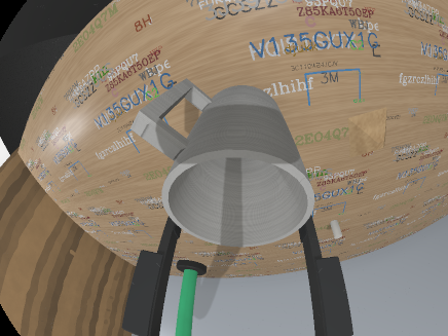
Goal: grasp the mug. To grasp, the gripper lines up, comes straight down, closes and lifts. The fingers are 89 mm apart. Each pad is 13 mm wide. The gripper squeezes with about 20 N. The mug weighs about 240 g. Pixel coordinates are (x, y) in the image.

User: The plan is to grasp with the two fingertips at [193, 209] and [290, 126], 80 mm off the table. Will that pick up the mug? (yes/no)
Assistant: yes
